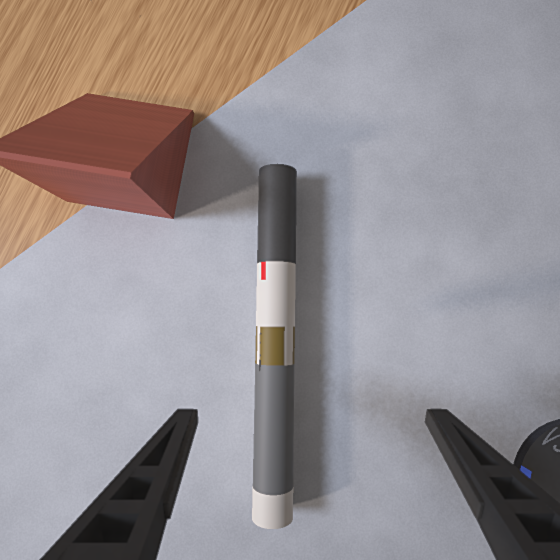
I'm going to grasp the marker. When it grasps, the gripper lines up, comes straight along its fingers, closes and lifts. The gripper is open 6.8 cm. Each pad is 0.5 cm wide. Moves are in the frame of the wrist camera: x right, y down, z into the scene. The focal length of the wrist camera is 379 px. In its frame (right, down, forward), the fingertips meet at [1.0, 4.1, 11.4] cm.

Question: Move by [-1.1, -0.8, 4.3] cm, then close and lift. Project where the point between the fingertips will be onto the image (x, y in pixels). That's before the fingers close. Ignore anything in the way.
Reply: [276, 359]

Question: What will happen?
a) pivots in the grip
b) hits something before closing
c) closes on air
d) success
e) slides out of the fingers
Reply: d
